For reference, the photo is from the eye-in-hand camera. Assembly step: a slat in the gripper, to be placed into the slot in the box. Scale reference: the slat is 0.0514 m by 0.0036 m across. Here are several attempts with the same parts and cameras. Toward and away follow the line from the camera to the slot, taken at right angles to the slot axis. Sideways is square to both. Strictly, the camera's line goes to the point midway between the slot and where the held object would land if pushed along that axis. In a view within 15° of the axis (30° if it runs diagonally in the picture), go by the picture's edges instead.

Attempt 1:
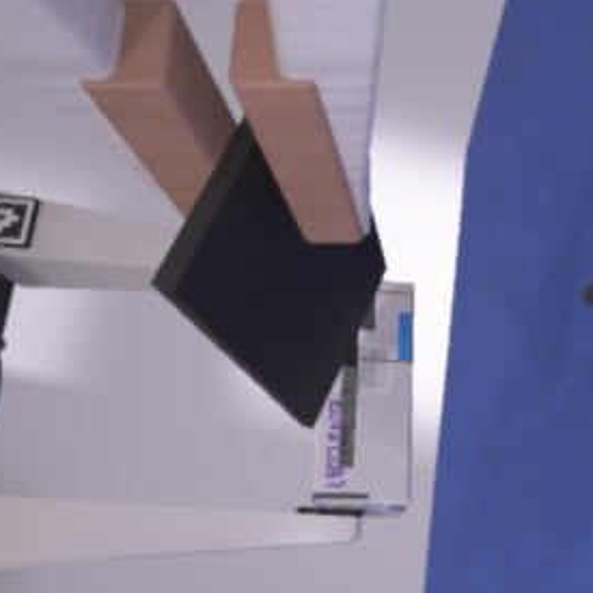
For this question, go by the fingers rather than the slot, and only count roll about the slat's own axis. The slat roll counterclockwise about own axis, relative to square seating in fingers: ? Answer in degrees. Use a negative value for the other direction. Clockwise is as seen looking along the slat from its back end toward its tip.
-22
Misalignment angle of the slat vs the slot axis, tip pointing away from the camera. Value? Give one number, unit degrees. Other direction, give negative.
0
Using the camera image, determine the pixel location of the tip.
[345, 344]

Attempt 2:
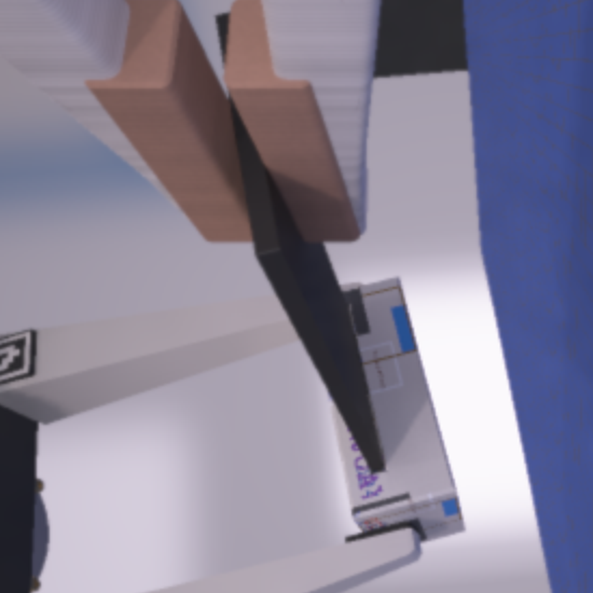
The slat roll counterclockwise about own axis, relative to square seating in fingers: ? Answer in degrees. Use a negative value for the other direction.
15
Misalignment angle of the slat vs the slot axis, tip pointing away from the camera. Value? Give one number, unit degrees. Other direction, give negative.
0
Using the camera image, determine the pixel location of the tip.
[358, 384]

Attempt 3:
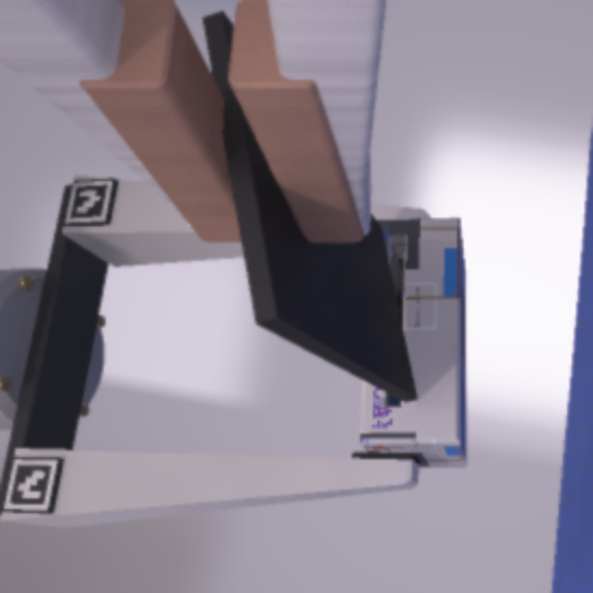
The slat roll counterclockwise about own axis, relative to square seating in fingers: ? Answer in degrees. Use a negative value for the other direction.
13
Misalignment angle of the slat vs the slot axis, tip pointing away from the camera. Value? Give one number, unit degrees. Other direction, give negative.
5
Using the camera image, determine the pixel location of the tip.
[393, 313]

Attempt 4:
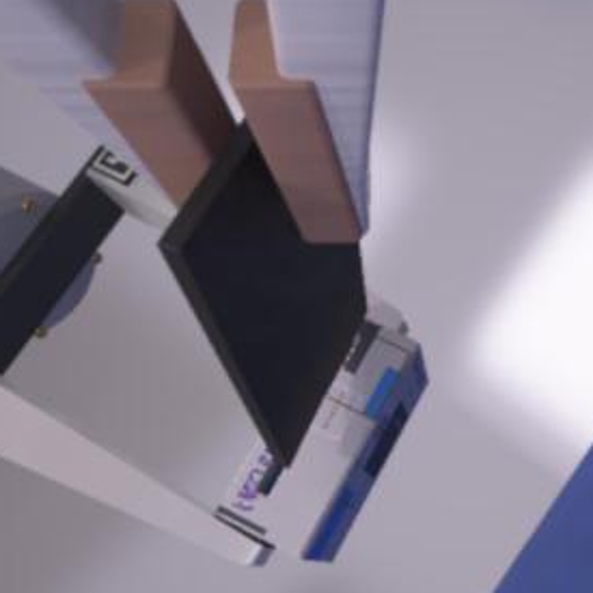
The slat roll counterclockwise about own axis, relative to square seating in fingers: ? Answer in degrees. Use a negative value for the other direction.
-20
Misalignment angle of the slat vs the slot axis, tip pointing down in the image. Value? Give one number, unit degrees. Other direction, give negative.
10
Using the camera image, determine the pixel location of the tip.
[324, 383]

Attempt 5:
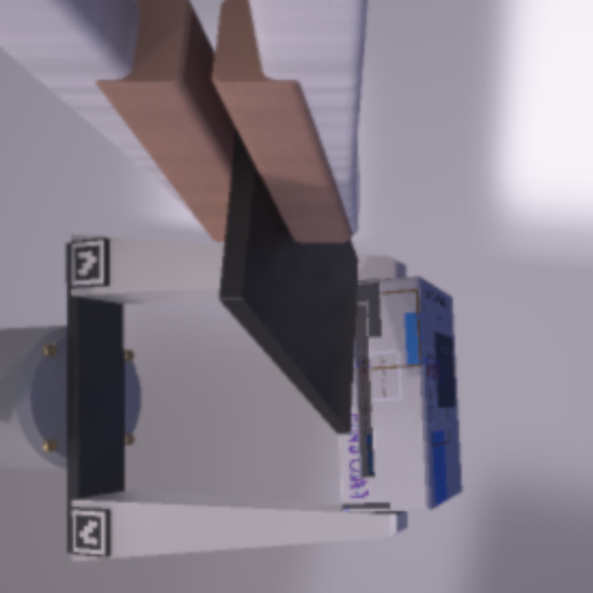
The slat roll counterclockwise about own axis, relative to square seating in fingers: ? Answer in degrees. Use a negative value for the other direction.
0
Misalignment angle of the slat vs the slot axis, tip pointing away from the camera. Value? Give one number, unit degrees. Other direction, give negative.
10
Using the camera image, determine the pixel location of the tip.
[348, 344]

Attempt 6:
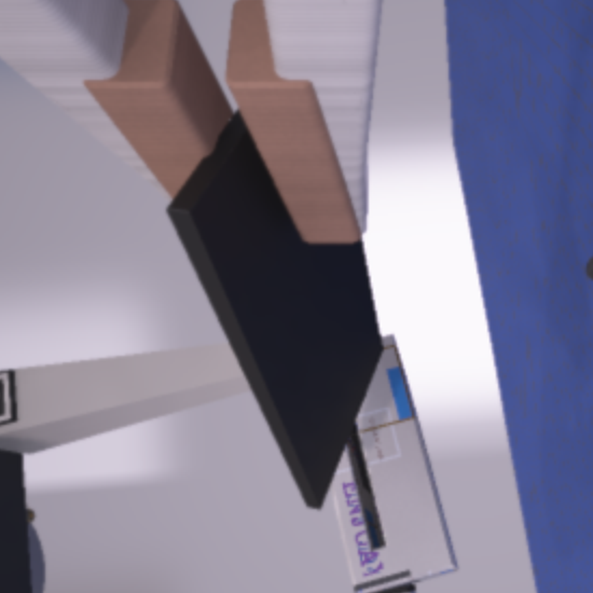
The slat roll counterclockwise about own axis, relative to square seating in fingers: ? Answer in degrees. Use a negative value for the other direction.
-13
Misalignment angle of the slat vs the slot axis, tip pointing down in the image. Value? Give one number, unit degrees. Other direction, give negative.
19
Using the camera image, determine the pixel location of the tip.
[348, 422]

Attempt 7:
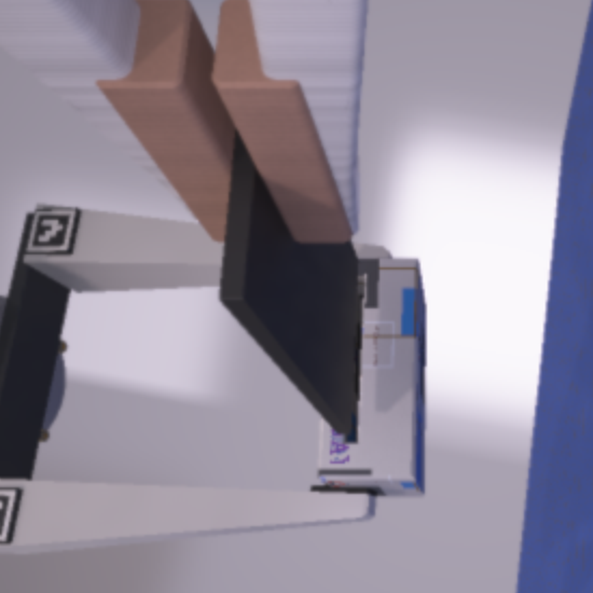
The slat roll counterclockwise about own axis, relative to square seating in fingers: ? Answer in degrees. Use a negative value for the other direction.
0
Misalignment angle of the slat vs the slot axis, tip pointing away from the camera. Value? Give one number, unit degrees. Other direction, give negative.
0
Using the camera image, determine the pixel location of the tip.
[348, 344]

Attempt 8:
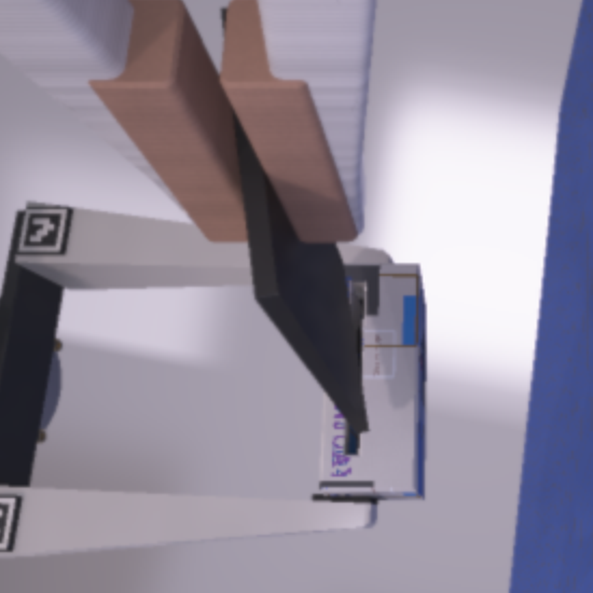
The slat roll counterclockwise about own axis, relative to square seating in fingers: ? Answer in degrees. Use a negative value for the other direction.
11
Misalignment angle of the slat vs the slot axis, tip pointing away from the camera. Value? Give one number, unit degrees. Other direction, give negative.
-3
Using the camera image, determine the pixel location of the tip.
[349, 344]
